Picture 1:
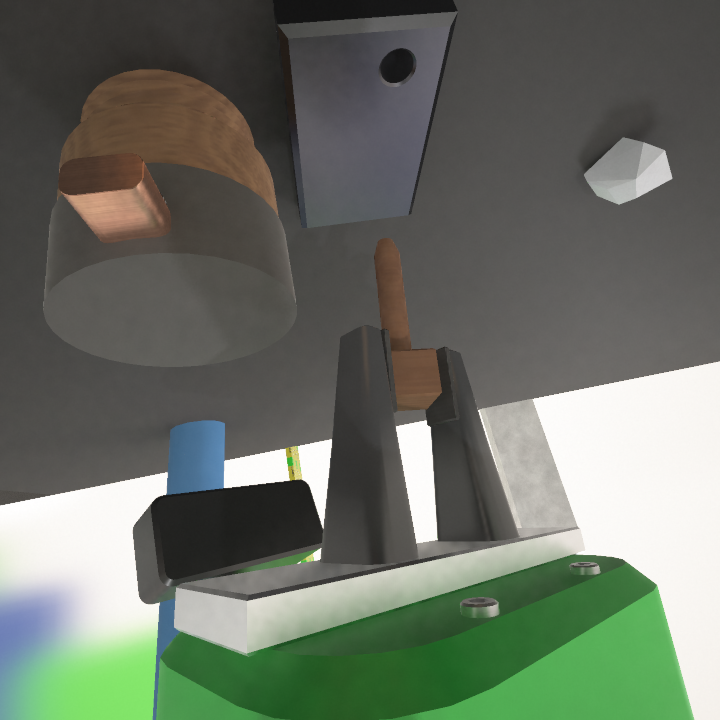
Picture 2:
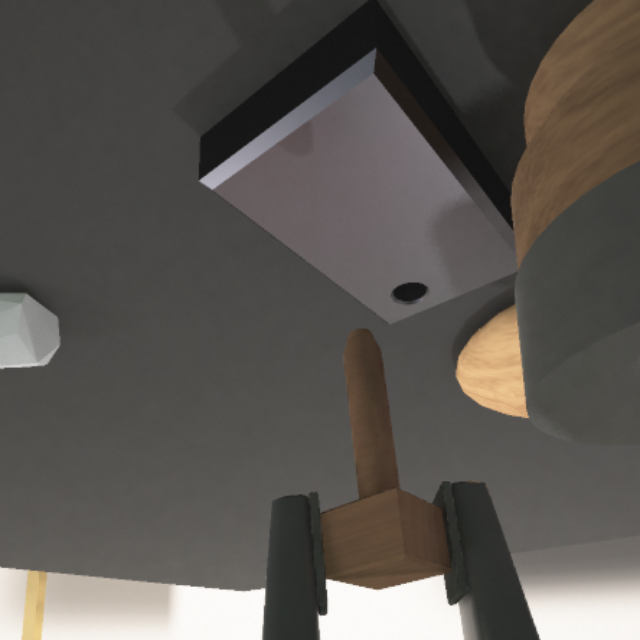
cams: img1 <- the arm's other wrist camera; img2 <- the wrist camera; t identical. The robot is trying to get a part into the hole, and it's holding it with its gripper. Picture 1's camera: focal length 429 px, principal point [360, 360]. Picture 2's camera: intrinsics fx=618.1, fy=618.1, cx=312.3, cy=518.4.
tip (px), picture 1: [385, 242]
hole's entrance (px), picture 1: [397, 68]
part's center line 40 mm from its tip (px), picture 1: [402, 394]
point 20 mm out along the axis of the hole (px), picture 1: [420, 135]
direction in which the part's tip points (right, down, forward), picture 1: [-0.08, -0.94, 0.33]
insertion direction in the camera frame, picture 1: [-0.19, -0.91, 0.35]
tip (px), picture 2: [360, 335]
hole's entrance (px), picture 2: [410, 293]
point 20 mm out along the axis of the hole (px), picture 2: [414, 377]
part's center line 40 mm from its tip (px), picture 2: [387, 560]
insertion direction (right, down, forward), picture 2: [-0.02, -0.97, 0.23]
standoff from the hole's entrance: 24.1 mm
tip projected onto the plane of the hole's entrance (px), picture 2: [355, 214]
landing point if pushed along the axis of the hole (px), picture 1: [366, 170]

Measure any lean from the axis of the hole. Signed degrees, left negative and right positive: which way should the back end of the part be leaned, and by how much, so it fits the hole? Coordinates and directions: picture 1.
+7°

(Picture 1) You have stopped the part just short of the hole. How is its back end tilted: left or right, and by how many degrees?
Left, 7°

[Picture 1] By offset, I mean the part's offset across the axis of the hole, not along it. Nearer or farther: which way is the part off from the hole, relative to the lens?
Farther

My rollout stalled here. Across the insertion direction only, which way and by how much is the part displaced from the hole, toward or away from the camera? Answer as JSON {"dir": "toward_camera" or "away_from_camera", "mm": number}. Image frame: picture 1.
{"dir": "away_from_camera", "mm": 24.5}

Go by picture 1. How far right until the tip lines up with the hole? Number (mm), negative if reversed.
13.9

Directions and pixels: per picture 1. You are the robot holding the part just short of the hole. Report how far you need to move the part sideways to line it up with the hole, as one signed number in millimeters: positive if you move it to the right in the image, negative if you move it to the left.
+13.9 mm

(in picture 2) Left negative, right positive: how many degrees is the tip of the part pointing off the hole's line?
-4°

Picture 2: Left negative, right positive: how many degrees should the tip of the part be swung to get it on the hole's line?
4°
